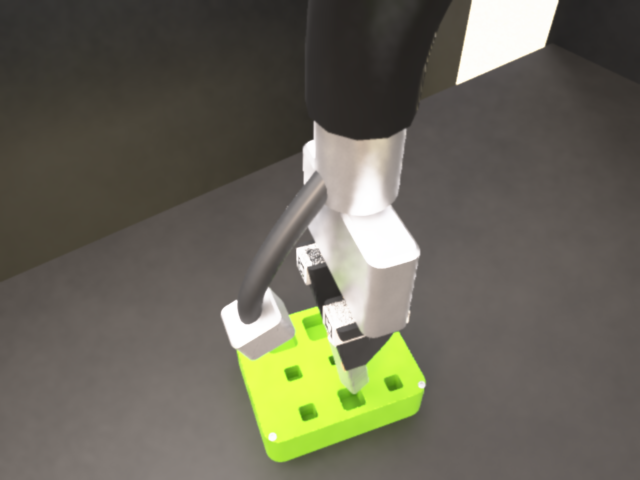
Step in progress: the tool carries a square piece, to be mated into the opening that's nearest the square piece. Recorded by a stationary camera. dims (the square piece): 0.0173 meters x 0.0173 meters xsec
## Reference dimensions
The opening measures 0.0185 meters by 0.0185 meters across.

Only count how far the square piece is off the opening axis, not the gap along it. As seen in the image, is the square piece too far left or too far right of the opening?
Too far right

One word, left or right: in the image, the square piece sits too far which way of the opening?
right

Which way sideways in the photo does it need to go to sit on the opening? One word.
left

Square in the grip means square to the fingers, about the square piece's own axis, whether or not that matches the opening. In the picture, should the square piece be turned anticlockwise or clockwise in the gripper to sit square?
clockwise

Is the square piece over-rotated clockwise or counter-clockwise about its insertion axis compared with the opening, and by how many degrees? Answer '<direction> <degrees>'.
counter-clockwise 19

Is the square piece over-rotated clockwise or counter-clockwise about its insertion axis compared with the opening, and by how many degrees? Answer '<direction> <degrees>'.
counter-clockwise 19

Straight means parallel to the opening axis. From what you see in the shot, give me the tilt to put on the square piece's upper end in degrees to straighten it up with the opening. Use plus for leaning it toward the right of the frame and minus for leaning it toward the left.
8°

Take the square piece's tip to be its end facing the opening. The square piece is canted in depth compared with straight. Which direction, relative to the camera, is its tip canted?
Away from the camera

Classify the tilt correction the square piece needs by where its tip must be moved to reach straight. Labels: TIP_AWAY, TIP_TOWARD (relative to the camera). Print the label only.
TIP_TOWARD

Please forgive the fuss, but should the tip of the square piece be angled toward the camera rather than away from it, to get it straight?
Yes

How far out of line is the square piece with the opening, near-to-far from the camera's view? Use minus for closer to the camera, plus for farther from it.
+6 mm

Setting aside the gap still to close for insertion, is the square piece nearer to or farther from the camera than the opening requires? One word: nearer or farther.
farther
